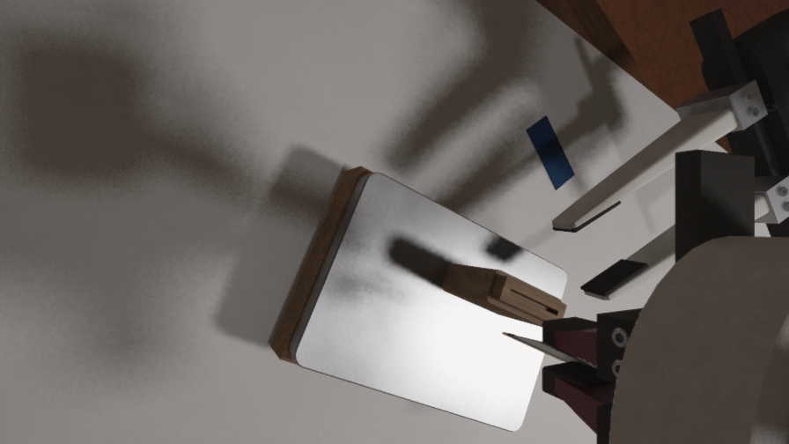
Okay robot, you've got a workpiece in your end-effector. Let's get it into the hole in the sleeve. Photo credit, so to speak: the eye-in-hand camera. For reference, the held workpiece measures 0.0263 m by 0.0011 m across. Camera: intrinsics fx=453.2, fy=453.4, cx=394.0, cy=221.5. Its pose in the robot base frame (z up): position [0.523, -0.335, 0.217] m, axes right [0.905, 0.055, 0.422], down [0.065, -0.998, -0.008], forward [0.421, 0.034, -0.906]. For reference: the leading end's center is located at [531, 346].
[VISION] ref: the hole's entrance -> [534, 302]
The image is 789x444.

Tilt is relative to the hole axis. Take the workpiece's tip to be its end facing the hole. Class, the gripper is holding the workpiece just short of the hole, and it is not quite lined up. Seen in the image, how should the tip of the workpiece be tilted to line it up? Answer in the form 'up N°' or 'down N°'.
up 3°
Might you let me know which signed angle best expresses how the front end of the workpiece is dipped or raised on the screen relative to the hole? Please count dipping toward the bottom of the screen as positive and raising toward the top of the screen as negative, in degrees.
+3°
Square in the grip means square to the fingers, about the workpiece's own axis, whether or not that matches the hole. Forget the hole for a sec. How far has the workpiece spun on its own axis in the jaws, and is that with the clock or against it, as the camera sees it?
25 degrees with the clock
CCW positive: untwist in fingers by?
+25°
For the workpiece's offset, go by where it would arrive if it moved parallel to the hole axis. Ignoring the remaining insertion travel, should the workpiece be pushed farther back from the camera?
Yes.
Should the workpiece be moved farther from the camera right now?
Yes
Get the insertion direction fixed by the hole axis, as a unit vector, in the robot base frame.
[0.00, 0.00, -1.00]
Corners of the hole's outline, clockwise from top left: [511, 288], [558, 311], [556, 315], [509, 293]
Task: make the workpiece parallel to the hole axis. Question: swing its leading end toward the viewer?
Yes
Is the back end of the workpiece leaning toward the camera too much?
Yes
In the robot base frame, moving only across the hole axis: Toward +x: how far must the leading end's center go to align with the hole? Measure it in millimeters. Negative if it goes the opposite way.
6.3
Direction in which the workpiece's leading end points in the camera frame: [-0.20, 0.13, 0.97]
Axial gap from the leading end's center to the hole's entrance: 6.0 mm
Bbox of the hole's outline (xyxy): [509, 288, 558, 315]
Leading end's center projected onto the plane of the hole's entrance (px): [520, 342]
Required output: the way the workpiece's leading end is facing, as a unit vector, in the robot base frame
[0.23, -0.11, -0.97]
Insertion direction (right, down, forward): [-0.42, 0.01, 0.91]
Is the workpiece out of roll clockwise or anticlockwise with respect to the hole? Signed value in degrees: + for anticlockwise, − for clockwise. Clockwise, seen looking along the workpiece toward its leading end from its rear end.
-3
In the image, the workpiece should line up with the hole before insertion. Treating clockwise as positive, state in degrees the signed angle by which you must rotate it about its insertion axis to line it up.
-3°
